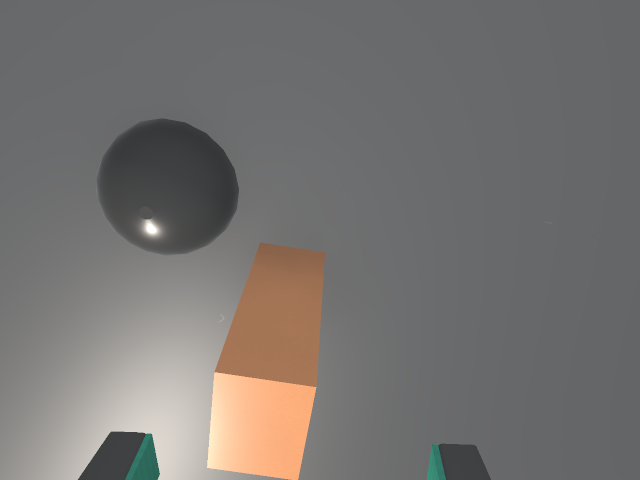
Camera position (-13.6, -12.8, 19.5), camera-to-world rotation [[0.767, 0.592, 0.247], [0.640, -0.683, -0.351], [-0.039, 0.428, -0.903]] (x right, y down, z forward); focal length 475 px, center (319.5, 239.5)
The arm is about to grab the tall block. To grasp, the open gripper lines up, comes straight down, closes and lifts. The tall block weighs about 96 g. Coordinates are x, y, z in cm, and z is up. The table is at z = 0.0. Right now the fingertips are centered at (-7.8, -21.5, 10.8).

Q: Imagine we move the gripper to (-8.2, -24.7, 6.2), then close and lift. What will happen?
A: It's held firmly, and lifts cleanly.
